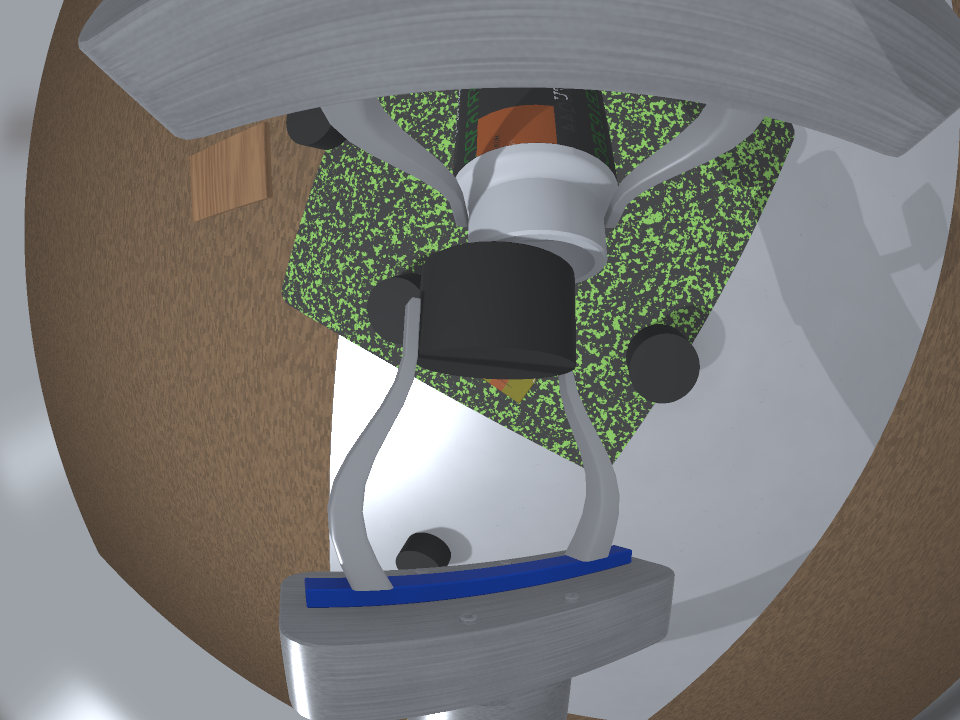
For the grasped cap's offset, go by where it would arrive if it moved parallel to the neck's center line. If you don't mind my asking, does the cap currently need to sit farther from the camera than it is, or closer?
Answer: closer
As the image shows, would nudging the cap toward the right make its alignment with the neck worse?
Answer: No
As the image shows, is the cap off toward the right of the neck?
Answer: No
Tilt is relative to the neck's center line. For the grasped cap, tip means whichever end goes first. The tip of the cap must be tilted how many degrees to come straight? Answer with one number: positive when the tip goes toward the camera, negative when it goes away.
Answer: +1.6°
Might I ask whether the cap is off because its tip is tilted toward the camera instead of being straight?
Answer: No
